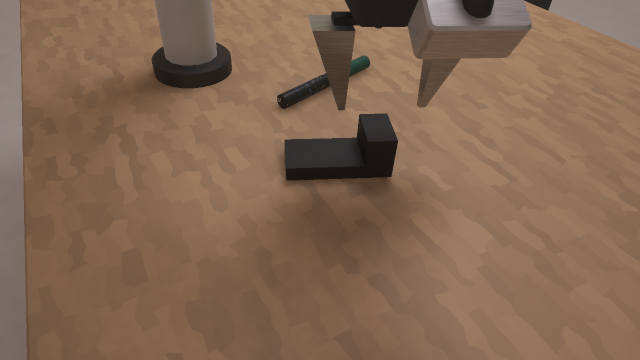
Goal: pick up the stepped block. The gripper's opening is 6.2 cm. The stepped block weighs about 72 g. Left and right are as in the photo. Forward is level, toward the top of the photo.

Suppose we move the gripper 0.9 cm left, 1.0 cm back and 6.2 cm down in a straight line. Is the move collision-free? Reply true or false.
false
